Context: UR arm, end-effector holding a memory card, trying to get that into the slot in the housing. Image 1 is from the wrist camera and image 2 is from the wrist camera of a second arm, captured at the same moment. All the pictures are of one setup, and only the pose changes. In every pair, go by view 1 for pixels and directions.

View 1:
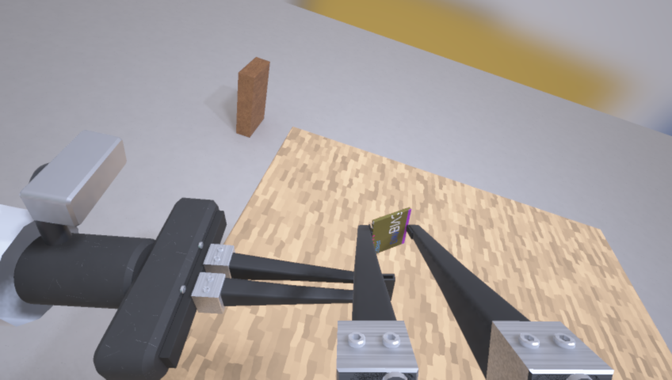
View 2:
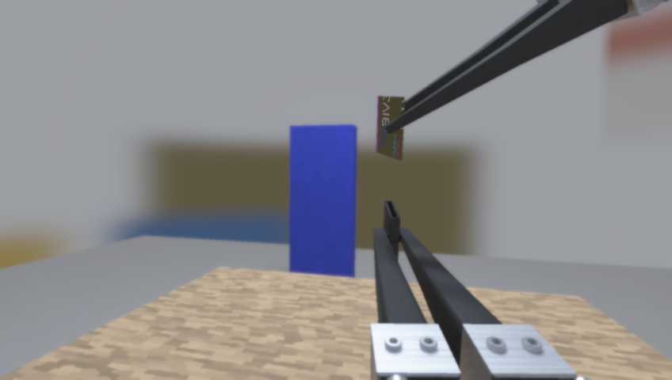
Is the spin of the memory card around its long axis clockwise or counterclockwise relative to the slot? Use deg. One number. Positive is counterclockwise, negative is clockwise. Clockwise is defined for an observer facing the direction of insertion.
24

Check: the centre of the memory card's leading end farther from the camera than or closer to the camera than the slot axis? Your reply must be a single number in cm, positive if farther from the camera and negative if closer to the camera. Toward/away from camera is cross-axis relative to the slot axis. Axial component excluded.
0.3

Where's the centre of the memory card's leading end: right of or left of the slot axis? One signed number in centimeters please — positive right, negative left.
0.5

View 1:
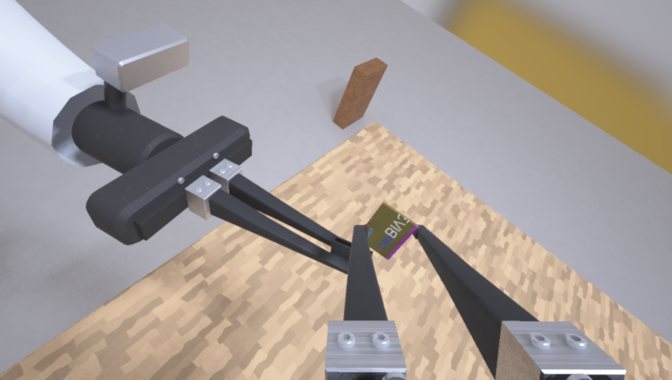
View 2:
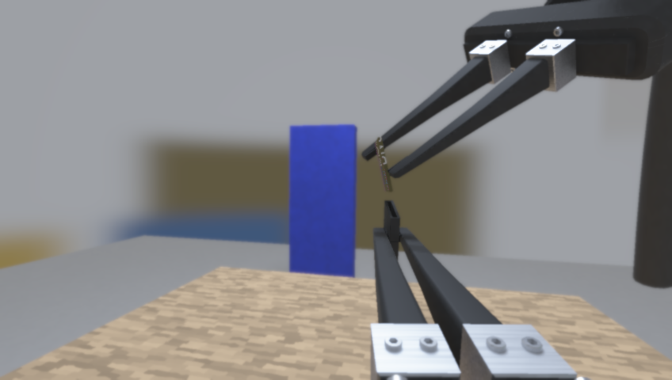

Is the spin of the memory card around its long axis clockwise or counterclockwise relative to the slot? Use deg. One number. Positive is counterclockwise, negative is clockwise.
0

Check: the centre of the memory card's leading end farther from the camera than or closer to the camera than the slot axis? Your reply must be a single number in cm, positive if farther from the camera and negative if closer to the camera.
-0.3

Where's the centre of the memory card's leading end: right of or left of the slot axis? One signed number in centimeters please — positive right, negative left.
1.3

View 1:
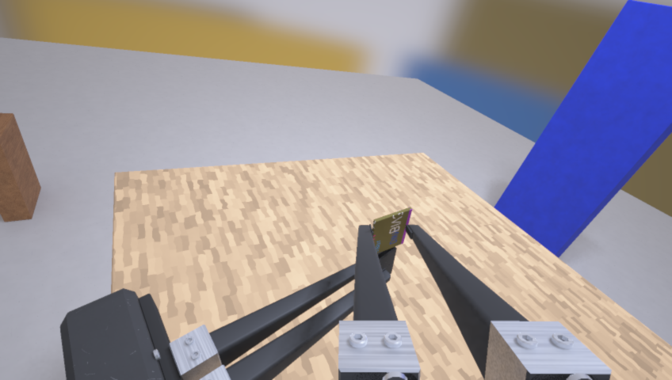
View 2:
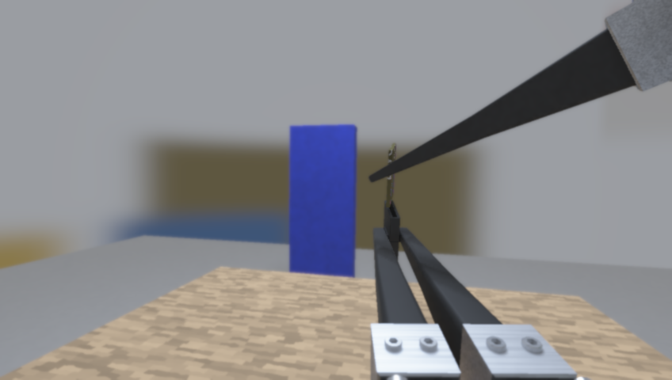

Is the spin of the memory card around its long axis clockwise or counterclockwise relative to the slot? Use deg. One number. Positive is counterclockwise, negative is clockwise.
-14

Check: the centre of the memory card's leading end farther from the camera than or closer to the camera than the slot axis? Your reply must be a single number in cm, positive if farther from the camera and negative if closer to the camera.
0.5

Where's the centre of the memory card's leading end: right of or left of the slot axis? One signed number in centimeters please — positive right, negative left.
0.4
